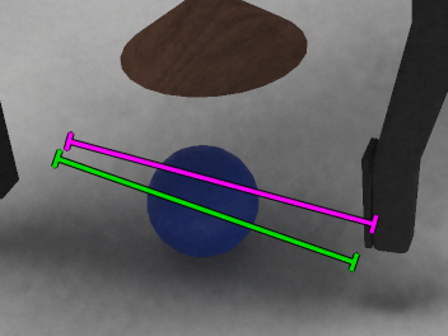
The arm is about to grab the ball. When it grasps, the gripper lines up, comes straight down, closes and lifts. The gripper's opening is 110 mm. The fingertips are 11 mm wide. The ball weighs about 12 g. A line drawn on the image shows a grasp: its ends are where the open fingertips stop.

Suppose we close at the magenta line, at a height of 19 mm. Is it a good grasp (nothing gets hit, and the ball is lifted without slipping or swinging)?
Yes.
